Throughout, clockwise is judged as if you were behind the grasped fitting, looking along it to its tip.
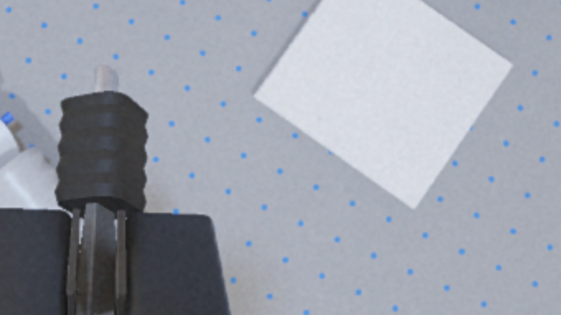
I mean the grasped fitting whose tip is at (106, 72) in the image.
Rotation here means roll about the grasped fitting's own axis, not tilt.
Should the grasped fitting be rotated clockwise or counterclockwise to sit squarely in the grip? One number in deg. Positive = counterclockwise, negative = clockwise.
-28
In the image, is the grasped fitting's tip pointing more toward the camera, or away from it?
Away
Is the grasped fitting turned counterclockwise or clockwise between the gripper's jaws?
Counterclockwise
